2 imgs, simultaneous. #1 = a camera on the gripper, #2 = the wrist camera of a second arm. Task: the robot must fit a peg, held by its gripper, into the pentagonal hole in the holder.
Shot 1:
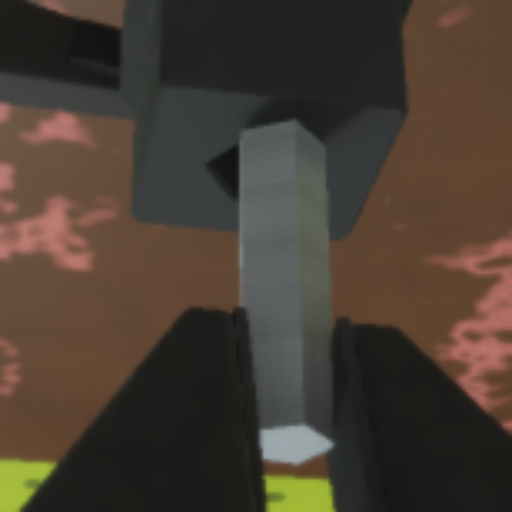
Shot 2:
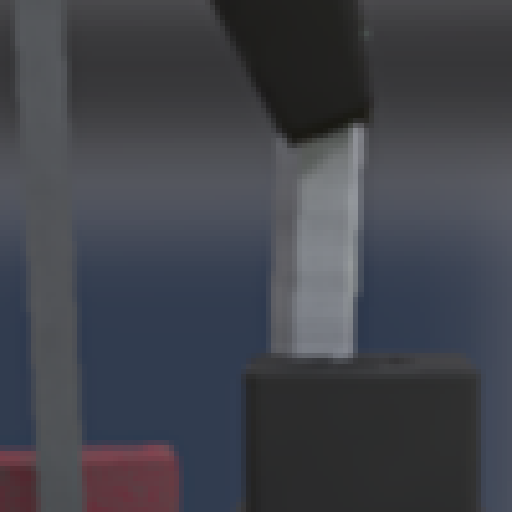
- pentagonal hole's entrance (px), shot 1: (260, 170)
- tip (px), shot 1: (277, 146)
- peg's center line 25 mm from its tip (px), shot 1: (284, 433)
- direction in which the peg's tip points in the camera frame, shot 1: [0.05, -0.91, 0.42]
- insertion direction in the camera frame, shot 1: [0.06, -0.89, 0.46]
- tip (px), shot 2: (313, 354)
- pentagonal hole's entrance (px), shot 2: (360, 361)
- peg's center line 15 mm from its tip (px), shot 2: (320, 169)
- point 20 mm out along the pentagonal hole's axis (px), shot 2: (359, 112)
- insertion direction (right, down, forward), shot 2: [0.00, 0.98, 0.21]
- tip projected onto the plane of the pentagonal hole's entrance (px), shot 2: (313, 361)
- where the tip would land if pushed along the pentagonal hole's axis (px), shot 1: (277, 141)
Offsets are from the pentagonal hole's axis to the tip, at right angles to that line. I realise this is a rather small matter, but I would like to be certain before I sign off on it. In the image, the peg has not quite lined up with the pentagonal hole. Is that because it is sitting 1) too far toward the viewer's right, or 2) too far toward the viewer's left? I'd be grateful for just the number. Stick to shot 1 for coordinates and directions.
1
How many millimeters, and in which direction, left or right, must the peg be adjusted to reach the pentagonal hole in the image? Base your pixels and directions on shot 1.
1.4 mm, left
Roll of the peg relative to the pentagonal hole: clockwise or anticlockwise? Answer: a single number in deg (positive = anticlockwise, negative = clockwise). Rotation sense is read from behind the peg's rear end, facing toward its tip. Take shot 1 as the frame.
-26
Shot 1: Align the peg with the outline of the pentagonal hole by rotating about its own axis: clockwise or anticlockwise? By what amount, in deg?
anticlockwise, 26 degrees
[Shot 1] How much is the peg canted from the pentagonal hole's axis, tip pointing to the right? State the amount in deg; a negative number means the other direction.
0
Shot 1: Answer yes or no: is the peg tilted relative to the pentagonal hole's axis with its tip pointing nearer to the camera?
yes
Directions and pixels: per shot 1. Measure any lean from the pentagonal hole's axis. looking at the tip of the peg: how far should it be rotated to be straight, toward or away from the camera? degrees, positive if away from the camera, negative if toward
+3°
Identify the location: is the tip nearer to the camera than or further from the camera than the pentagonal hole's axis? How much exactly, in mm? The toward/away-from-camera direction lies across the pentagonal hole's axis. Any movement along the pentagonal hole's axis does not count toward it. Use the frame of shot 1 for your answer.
nearer, 3.7 mm
